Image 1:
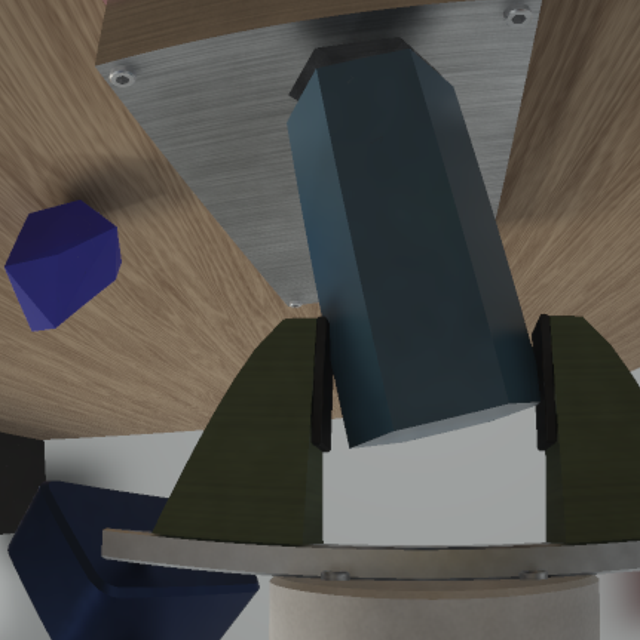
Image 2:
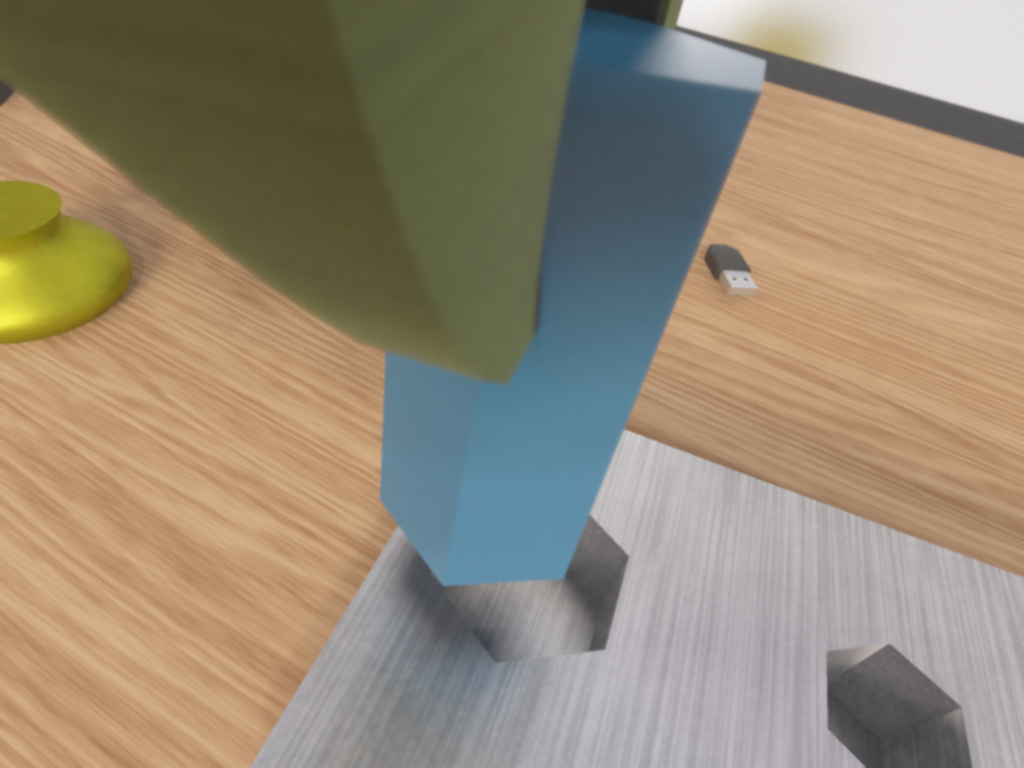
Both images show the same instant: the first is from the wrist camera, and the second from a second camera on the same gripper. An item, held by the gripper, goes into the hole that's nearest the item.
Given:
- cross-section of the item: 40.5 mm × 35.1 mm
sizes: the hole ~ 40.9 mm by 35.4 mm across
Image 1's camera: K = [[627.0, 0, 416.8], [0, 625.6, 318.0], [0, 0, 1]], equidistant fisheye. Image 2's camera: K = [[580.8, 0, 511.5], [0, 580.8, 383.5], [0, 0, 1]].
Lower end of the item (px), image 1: (370, 103)
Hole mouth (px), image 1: (364, 83)
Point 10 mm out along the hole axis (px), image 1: (367, 114)
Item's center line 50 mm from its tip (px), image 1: (418, 300)
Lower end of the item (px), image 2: (490, 497)
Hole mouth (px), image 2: (533, 564)
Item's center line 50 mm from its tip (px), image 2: (544, 259)
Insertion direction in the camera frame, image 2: [-0.13, 0.69, 0.71]
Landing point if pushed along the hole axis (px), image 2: (483, 536)
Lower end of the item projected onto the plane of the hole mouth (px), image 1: (365, 56)

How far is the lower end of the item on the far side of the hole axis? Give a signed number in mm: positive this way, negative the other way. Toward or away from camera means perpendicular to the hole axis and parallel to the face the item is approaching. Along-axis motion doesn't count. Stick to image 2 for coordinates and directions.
3.0

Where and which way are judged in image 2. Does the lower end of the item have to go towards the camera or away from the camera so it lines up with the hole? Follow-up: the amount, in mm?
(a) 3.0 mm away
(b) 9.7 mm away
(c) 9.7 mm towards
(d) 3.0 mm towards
d

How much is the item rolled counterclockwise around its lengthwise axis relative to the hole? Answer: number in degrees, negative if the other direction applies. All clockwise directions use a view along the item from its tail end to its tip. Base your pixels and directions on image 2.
0

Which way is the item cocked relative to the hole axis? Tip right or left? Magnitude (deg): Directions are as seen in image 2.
Left, 1 deg

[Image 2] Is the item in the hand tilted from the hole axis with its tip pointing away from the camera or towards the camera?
Towards

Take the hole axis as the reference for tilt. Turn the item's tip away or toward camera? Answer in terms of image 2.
away

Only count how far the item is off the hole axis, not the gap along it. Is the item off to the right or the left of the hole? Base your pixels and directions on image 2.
It's off to the left.

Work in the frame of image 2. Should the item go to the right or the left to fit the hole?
It should go to the right.

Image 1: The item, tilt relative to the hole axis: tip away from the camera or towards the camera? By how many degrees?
0 deg

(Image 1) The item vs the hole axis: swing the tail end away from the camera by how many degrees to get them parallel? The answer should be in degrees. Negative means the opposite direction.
0

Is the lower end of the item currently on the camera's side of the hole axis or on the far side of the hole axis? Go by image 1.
Camera's side
